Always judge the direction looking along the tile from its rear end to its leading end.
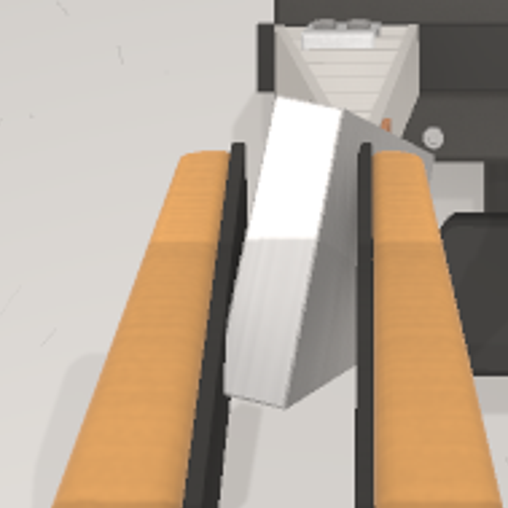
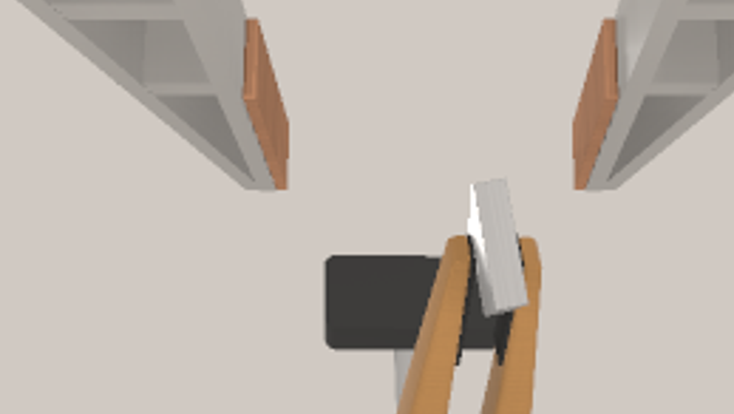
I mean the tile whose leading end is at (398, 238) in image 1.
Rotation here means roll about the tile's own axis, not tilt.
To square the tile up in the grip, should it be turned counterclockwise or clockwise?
Counterclockwise
